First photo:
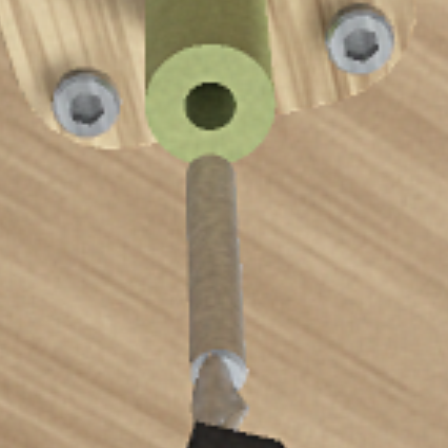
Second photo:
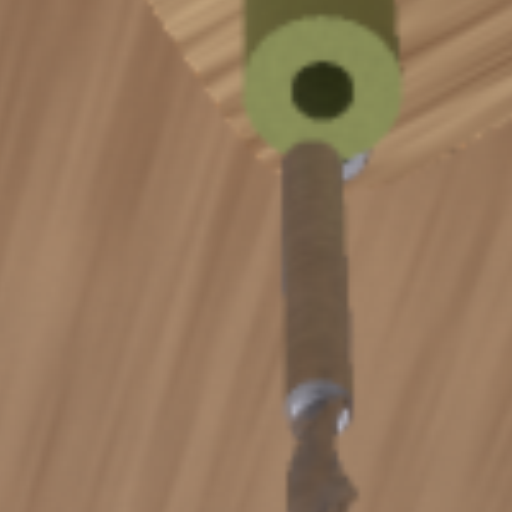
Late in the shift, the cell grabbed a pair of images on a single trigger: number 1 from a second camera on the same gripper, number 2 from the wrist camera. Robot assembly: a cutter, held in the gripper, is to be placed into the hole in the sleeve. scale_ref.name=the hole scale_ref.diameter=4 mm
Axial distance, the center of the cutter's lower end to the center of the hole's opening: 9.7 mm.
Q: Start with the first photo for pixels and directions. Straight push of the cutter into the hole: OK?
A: Not yet. Move the cutter 0.8 mm nearer to the camera. Then guide it straight in.
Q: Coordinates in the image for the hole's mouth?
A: [210, 106]
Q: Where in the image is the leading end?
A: [210, 174]
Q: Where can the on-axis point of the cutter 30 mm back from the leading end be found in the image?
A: [219, 393]
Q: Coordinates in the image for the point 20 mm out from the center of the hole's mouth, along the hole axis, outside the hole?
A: [215, 232]
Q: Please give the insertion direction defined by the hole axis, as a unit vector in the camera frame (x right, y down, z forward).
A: [-0.03, -0.62, 0.78]
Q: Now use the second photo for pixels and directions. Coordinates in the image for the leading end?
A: [311, 164]
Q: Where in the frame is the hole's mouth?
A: [322, 91]
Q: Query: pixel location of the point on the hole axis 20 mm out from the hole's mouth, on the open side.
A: [328, 247]
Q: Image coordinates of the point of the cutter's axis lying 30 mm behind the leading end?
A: [320, 434]
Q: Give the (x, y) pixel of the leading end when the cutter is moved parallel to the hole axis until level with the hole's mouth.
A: [309, 91]
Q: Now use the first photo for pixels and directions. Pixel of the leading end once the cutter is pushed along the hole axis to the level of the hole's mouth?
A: [207, 115]
